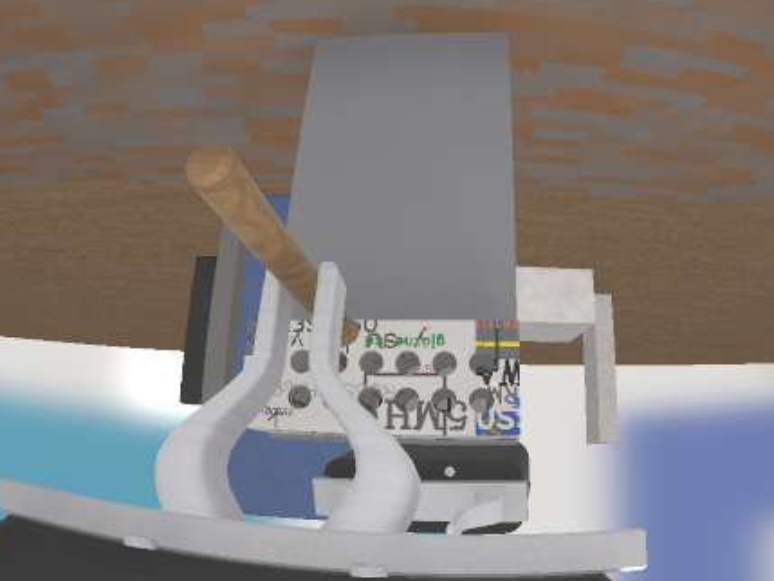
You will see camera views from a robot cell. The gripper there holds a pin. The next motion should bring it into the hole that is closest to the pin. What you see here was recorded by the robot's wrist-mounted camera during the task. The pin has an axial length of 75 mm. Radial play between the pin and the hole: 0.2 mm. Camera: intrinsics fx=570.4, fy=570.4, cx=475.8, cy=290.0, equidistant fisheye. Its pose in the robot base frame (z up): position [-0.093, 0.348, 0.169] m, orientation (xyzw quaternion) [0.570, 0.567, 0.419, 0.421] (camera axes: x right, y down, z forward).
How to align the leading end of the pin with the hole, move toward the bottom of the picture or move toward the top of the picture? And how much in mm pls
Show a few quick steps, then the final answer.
Tip at (346, 333), hole at (371, 362)
Gap along the axis ≈ 25.8 mm
Pushed straight in, it lands at (366, 353)
Its miss has a component of 8.9 px toward the top of the picture
Scale that way ≈ 3.57 px/mm
Offset = 8.9 / 3.57 = 2.5 mm
=> down, 2.5 mm
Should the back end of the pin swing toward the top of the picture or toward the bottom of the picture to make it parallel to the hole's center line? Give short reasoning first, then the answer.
Tip at (346, 333)
50 mm back along its center line: (273, 245)
If it were straight, that would be at (276, 259)
The difference has a component of 13.8 px toward the top of the picture
At about 6.21 px/mm, that's 13.8 / 6.21 = 2.2 mm
Its back end leans asin(2.2 / 50) = 3° that way, so its tip points toward the bottom of the picture
=> down
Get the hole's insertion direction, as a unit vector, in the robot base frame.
[1.00, 0.00, 0.00]
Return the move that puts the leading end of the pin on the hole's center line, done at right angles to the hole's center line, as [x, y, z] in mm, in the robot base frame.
[0.0, 1.4, 2.5]
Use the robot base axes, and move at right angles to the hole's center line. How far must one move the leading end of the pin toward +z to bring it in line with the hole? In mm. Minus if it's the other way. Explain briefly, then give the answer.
Move to the right ≈ 1.4 mm, along [0.00, 1.00, 0.00]
Move toward the bottom of the picture ≈ 2.5 mm, along [0.00, 0.00, 1.00]
z: 1.4 × 0.0 + 2.5 × 1.0 = 2.5 mm
=> 2.5
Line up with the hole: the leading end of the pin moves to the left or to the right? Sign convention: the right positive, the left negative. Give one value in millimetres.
1.4
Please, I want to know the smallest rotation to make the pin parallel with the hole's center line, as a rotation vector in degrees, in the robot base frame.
[0, 3, -1]
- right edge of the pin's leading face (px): (356, 333)
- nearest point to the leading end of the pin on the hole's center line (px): (351, 343)
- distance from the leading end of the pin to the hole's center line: 2.9 mm
